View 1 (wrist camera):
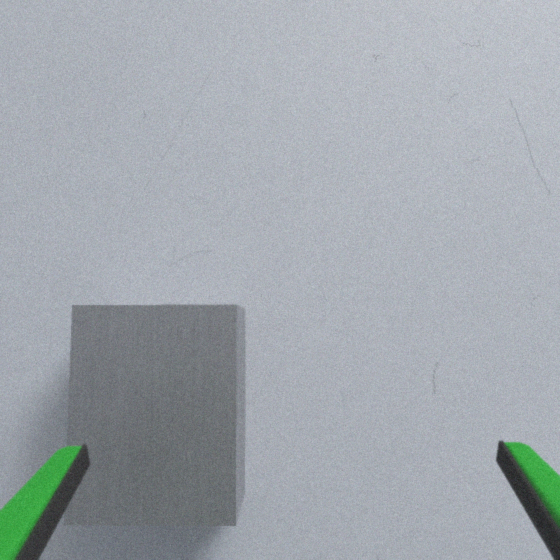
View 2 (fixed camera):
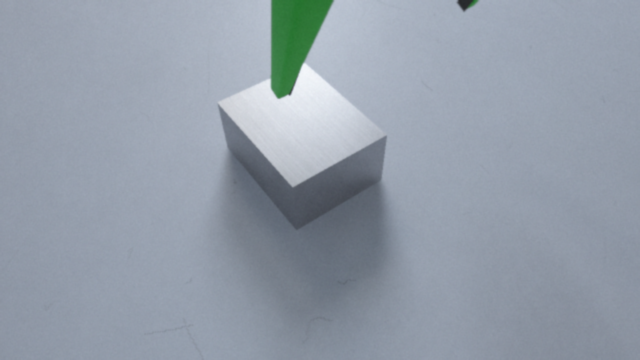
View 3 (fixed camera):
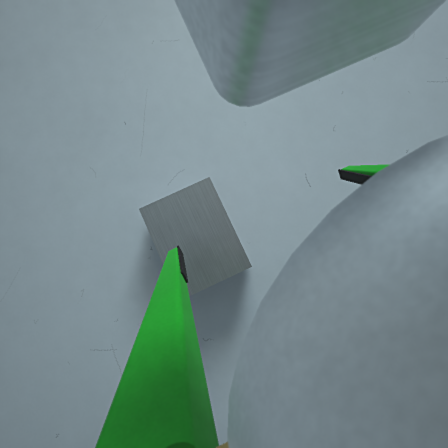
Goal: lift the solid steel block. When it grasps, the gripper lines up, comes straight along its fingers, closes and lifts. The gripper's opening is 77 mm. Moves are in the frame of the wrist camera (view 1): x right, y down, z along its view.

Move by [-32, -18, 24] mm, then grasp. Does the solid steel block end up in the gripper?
Yes.

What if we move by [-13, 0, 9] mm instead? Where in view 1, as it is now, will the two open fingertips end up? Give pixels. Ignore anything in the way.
[40, 439] and [412, 435]

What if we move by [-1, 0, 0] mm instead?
[84, 455] and [492, 451]

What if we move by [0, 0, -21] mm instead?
[35, 502] and [558, 498]
